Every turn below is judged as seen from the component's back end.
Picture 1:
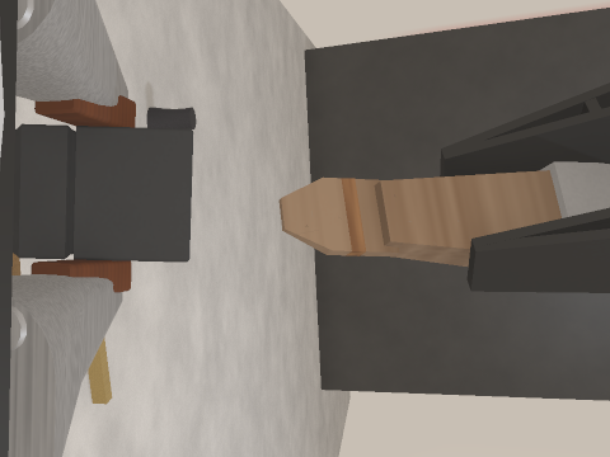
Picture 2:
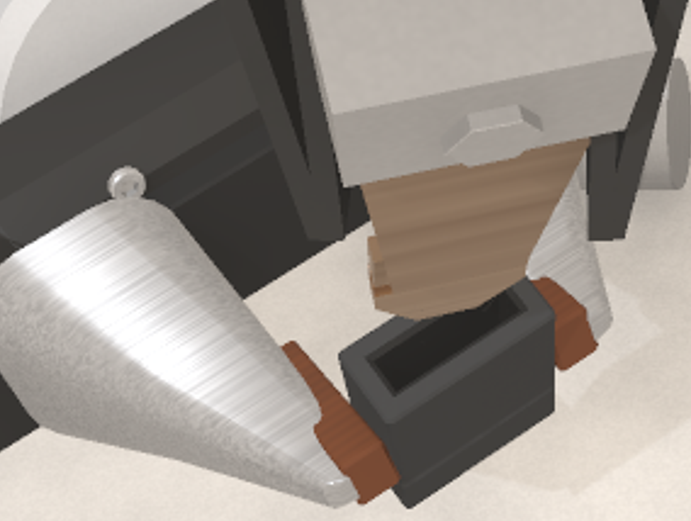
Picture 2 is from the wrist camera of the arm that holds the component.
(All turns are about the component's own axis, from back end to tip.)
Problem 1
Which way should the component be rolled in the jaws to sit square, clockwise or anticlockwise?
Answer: Clockwise
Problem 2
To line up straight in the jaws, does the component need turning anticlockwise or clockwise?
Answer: Clockwise
